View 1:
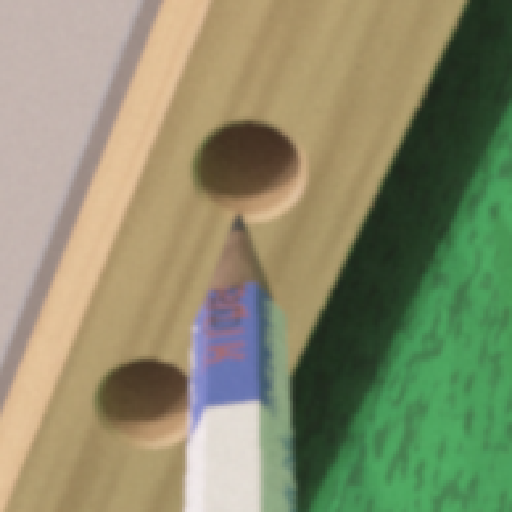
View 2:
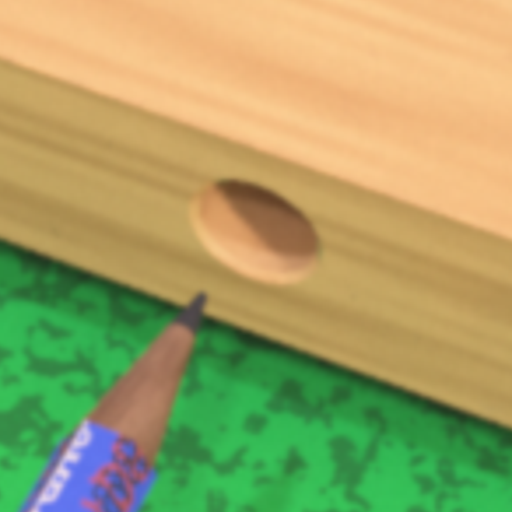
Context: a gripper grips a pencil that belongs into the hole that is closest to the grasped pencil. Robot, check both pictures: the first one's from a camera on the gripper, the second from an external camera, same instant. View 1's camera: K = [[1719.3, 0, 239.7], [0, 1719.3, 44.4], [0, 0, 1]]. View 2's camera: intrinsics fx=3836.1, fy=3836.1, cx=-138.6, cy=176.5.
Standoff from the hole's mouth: 10.4 mm
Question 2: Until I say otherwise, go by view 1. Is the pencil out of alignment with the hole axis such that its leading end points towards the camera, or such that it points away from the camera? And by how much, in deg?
0 deg
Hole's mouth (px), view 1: (249, 171)
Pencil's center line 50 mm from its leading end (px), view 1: (239, 490)
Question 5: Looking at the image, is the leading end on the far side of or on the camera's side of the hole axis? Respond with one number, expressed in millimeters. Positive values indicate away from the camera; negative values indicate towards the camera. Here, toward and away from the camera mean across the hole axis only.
0.6
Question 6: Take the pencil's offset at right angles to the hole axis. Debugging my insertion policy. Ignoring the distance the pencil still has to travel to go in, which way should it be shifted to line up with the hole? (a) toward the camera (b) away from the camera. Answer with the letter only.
a
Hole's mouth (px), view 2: (255, 231)
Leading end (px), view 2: (203, 295)
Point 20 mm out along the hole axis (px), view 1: (250, 255)
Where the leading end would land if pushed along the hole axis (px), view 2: (246, 221)
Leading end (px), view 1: (238, 217)
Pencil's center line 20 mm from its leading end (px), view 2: (117, 443)
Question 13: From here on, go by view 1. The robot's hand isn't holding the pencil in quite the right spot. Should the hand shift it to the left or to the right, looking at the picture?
It should shift it to the right.
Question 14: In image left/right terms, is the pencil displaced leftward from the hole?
Yes
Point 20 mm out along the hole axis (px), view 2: (172, 374)
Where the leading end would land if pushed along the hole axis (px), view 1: (238, 175)
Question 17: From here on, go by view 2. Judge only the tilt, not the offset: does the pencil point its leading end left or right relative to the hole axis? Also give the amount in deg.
0 deg
